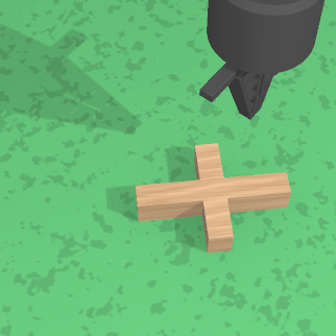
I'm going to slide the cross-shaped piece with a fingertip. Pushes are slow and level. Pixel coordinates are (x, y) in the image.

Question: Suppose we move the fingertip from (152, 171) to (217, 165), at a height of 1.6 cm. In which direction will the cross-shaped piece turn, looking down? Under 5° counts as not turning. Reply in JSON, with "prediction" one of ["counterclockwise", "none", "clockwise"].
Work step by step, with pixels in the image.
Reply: In the image, it goes mostly right.
The center of mass is at (212, 196). Projected to the push's height, it's at (213, 192).
The push's line passes above the center of mass.
Pushing right, above the center of mass, turns it clockwise.
Answer: {"prediction": "clockwise"}
